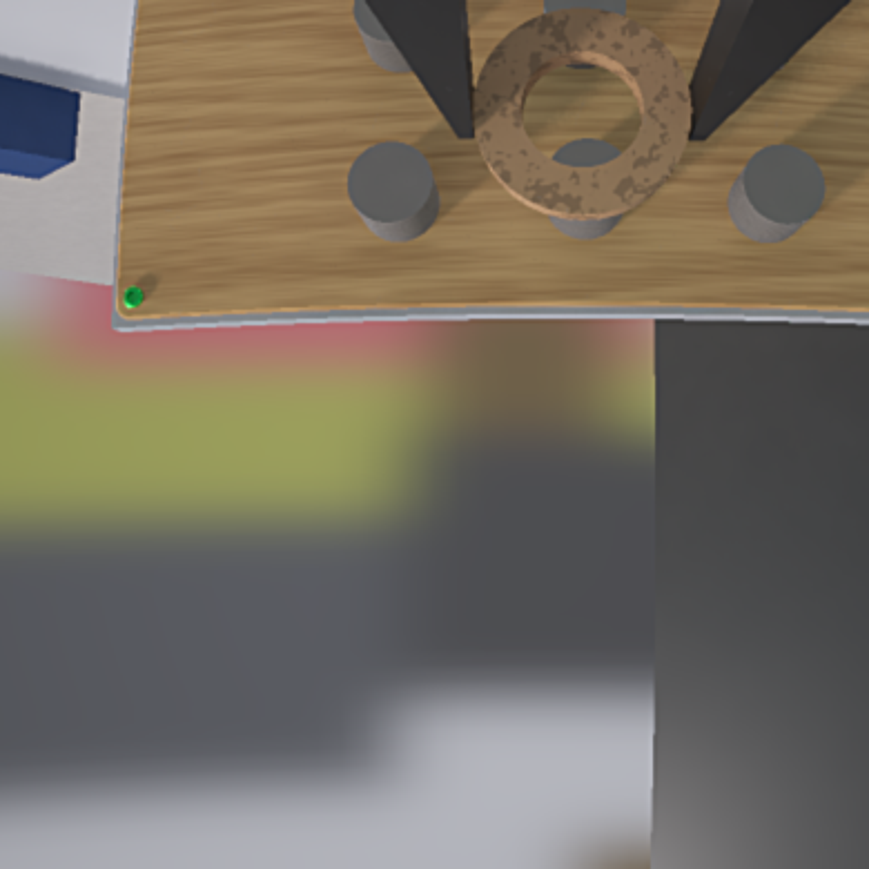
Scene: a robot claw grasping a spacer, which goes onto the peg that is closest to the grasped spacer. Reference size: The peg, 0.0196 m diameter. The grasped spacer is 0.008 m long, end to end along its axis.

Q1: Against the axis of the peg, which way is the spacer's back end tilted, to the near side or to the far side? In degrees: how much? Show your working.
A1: If it were straight, the spacer would be seen about 20° from end-on
It's seen about 14° from end-on
Its back end leans 20 - 14 = 6° to the near side, so its leading end points to the far side
Answer: Near side, 6 degrees
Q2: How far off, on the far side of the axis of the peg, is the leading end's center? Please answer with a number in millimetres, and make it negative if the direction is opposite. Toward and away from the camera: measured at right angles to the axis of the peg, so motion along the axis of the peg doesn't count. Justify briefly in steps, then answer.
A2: Leading end at (581, 118), peg at (589, 178)
Gap along the axis ≈ 46.4 mm
Pushed straight on, it lands at (572, 188)
Its miss has a component of 12.5 px to the near side
Scale that way ≈ 4.17 px/mm
Offset = 12.5 / 4.17 = 3.0 mm
Answer: -3.0
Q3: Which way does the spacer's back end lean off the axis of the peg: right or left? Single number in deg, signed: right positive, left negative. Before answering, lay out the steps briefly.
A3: Leading end at (581, 118)
10 mm back along its center line: (582, 105)
If it were straight, that would be at (584, 99)
The difference has a component of 0.8 px left
At about 5.83 px/mm, that's 0.8 / 5.83 = 0.1 mm
Its back end leans asin(0.1 / 10) = 1° that way, so its leading end points right
Answer: -1
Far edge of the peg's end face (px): (595, 138)
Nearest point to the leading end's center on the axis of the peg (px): (602, 106)
